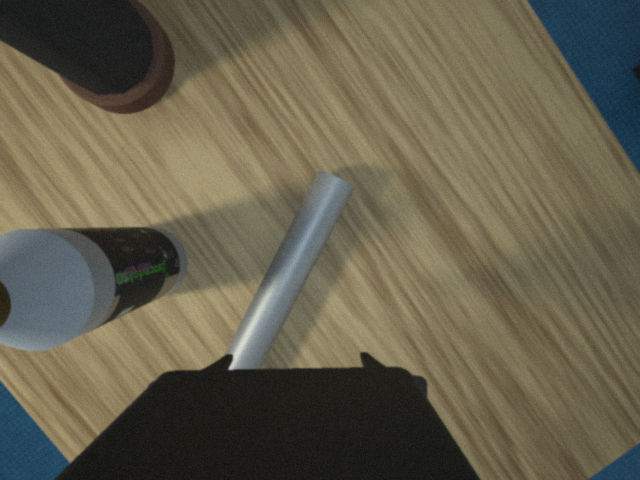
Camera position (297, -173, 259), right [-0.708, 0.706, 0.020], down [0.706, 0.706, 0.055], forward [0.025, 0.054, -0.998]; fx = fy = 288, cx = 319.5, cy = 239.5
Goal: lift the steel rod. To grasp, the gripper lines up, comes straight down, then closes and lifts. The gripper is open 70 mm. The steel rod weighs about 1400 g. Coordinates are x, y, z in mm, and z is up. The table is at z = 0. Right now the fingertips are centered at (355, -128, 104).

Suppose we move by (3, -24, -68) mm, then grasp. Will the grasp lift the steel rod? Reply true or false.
false

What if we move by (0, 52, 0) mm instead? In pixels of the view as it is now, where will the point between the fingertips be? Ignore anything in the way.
(363, 420)

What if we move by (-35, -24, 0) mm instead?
(311, 280)

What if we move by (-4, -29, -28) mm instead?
(272, 301)

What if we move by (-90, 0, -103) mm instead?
(373, 235)
